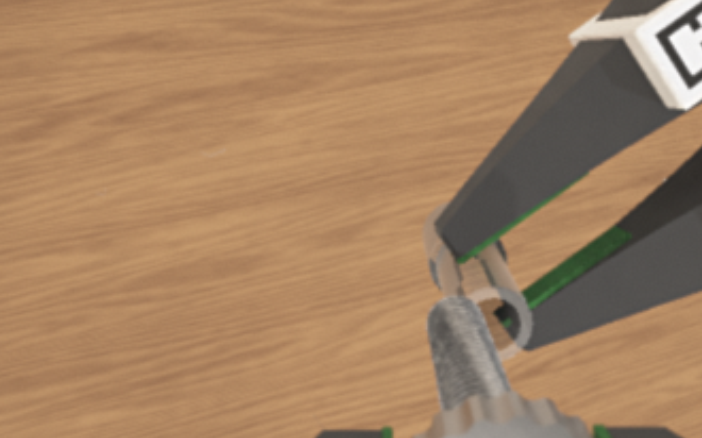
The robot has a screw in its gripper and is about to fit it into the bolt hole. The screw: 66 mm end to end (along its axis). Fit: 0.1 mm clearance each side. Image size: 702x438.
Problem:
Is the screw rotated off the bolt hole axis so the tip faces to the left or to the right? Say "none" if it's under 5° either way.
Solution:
none
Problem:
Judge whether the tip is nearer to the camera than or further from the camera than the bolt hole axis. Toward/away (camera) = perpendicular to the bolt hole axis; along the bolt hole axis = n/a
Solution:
Nearer
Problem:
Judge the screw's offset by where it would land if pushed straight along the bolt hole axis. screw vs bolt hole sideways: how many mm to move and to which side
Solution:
6 mm, right
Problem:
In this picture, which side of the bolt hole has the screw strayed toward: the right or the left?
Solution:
It has strayed toward the left.
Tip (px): [454, 322]
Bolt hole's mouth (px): [492, 325]
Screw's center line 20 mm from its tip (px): [466, 364]
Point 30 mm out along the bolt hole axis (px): [517, 388]
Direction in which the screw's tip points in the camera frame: [-0.01, -0.23, 0.97]
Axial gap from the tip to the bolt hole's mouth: 12 mm
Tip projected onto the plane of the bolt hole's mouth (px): [449, 302]
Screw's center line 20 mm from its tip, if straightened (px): [466, 364]
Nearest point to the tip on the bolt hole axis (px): [501, 346]
